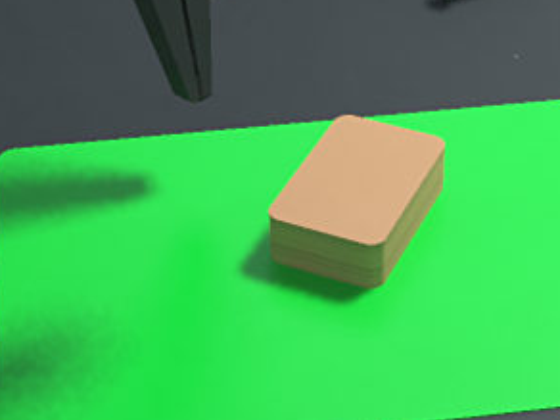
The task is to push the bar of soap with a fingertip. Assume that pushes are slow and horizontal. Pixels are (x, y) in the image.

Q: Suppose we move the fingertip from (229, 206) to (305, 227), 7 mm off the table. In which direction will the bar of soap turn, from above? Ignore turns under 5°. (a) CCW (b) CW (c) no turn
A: a

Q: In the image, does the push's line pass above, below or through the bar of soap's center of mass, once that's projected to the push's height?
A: Below it

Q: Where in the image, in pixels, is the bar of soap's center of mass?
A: (359, 198)

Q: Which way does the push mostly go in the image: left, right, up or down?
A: right
